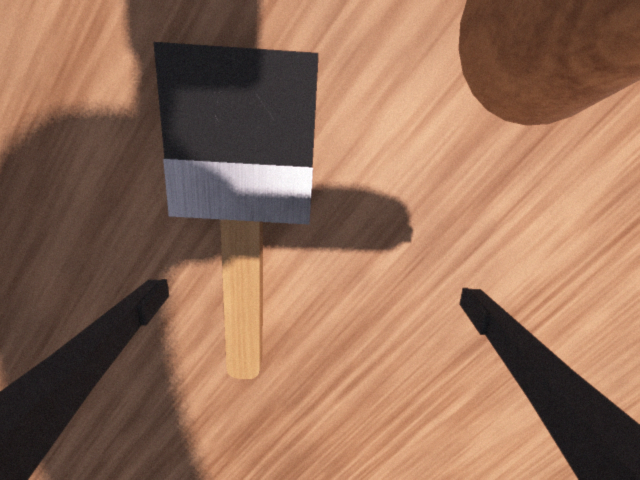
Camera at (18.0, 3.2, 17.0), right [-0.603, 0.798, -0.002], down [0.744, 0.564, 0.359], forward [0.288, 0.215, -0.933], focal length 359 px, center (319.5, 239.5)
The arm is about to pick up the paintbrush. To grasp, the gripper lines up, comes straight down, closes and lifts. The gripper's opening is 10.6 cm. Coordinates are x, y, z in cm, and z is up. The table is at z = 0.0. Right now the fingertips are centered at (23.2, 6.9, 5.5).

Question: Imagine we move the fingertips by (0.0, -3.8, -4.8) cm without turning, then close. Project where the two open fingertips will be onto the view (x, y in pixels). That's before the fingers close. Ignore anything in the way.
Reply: (136, 193) and (364, 201)

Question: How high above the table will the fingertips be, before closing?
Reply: 0.7 cm

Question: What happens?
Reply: It's held firmly, and lifts cleanly.

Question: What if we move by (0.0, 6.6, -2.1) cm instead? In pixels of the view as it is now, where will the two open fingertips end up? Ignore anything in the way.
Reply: (316, 342) and (546, 348)

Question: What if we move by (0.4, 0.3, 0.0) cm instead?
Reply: (170, 299) and (457, 307)

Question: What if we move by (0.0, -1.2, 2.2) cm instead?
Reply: (105, 301) and (459, 311)

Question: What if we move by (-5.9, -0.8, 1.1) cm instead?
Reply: (228, 144) and (602, 156)
